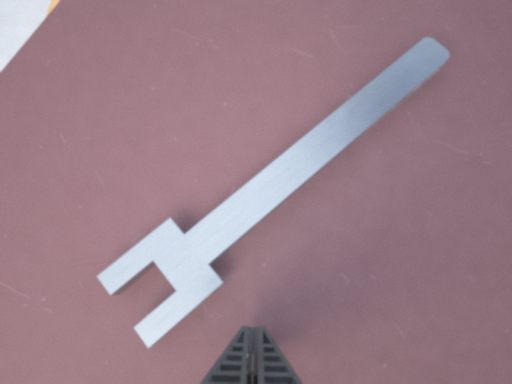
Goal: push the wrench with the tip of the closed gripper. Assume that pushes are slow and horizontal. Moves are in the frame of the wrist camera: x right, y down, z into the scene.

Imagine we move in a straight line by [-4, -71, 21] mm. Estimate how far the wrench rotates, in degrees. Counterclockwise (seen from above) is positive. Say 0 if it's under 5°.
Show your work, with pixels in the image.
The push goes from [253, 340] to [246, 195].
In the image, it goes mostly up.
The center of mass is at [284, 177].
The push's line passes left of the center of mass.
Pushing up, left of the center of mass, turns it clockwise.
Answer: -11

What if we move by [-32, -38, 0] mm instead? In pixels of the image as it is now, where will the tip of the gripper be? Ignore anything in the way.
[188, 262]

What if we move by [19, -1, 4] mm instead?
[291, 335]

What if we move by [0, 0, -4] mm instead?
[253, 344]
